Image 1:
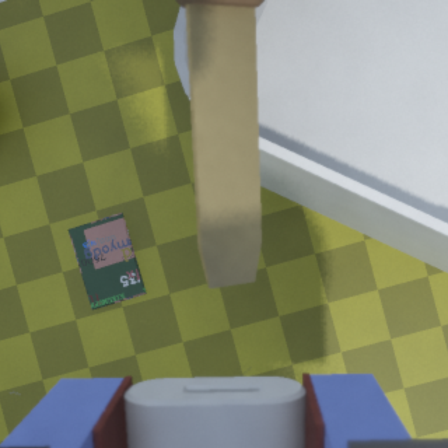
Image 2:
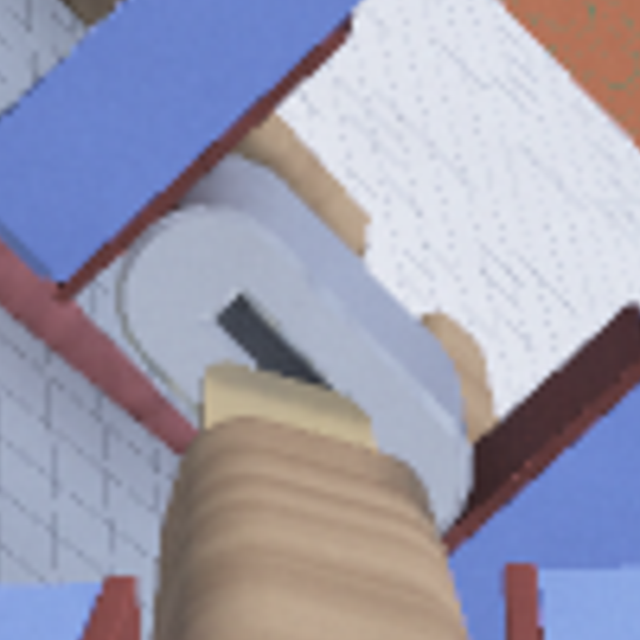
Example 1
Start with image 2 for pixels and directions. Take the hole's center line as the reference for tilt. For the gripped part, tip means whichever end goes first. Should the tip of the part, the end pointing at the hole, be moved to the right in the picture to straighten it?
Yes
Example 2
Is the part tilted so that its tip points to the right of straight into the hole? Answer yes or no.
no
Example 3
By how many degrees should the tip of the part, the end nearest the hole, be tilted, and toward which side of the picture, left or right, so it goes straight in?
2.5° to the right
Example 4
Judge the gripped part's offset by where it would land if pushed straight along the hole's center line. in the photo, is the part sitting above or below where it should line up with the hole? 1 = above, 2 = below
1
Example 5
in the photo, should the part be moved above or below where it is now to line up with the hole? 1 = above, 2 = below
2
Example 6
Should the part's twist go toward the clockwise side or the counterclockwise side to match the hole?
clockwise
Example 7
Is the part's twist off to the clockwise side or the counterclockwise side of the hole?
counterclockwise
